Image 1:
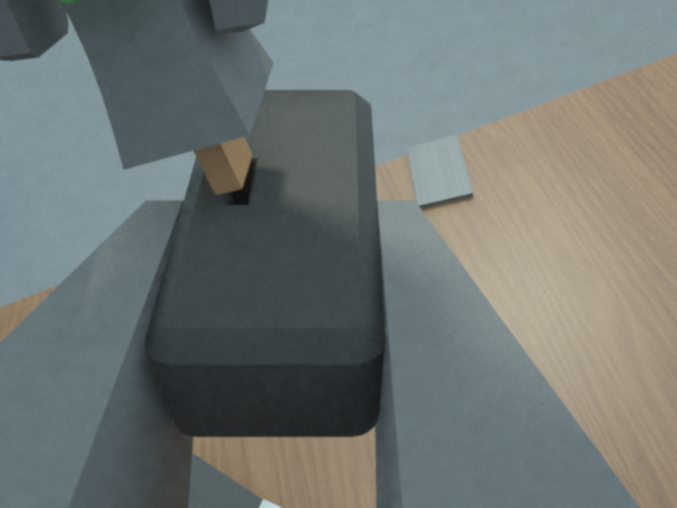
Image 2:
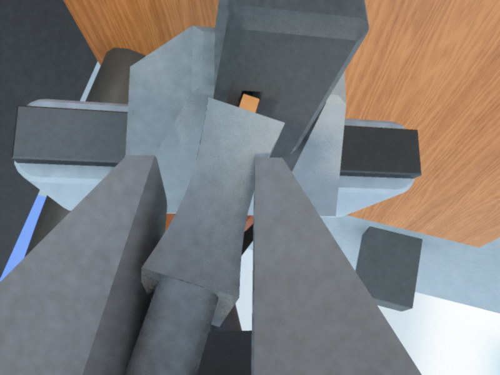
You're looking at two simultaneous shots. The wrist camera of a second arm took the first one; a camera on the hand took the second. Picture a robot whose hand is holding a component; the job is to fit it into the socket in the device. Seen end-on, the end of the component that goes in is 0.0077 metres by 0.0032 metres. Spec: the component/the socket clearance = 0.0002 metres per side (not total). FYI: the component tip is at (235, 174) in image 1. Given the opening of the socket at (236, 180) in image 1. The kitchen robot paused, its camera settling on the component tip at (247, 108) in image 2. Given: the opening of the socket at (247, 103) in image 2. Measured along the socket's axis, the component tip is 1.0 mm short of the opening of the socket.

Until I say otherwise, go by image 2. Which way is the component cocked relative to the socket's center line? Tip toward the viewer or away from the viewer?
away
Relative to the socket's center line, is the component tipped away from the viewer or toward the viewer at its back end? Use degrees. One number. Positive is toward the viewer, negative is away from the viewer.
11
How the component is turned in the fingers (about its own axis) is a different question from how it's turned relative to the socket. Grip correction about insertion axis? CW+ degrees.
-12°
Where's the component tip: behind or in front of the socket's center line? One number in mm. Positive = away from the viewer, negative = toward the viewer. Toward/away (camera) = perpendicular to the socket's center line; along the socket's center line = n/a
0.2
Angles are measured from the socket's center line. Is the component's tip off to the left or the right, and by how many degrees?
The right, 15°
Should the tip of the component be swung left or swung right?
It should be swung left.
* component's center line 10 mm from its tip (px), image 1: (197, 96)
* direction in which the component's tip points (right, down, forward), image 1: [0.30, 0.75, 0.59]
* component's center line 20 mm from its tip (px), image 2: (219, 193)
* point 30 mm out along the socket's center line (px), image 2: (253, 254)
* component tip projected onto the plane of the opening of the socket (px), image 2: (247, 104)
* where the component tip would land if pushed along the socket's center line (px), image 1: (236, 181)
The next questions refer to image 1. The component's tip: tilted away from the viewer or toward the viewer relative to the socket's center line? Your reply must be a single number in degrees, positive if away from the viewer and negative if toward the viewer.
-11
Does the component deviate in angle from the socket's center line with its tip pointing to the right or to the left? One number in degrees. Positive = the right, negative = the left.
15
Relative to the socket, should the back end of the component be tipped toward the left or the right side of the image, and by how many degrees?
Toward the right side, 15 degrees
